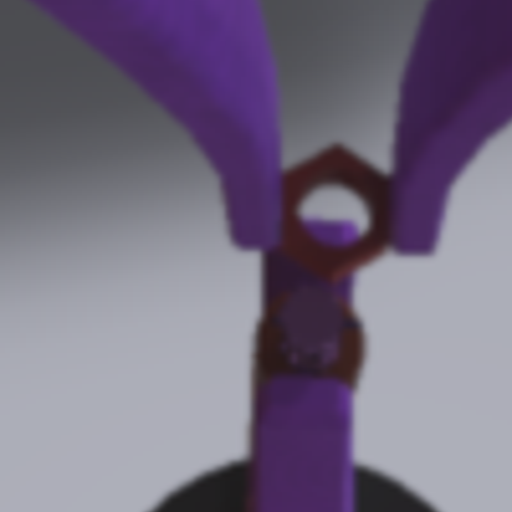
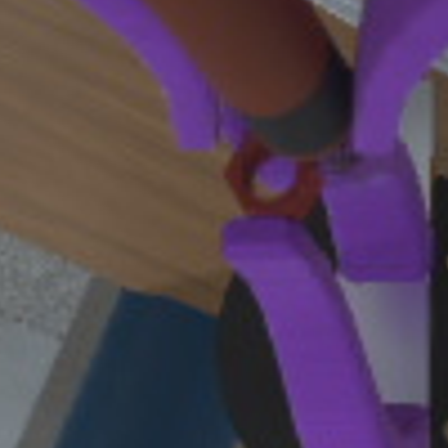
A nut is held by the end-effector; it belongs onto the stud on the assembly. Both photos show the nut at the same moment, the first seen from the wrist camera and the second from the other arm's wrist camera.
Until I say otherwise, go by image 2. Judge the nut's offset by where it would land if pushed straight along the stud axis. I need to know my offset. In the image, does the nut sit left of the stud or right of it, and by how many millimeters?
Left of it, 8.4 mm
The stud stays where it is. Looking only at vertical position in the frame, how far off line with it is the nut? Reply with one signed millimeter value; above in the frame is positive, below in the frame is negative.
-1.5 mm
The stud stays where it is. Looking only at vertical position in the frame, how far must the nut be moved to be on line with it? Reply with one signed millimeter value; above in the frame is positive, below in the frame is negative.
+1.5 mm
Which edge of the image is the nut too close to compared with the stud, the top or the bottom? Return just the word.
bottom
